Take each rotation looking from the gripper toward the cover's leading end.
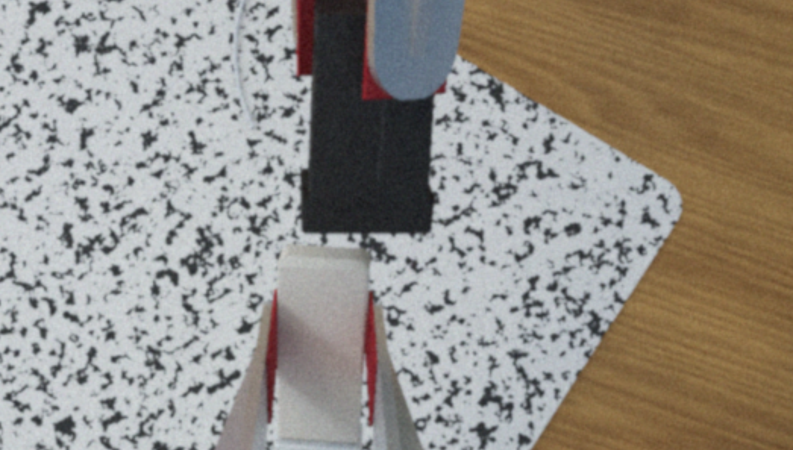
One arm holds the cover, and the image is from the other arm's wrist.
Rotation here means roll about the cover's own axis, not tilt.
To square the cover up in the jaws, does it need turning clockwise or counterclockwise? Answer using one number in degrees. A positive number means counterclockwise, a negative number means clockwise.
26
